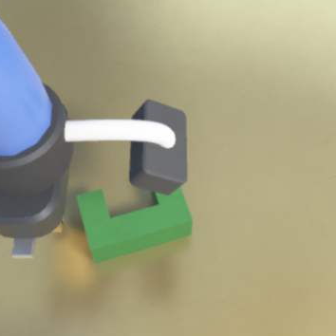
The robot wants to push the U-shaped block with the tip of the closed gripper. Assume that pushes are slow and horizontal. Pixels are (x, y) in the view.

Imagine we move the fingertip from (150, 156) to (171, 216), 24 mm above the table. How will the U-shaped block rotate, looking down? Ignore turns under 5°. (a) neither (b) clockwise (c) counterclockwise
b
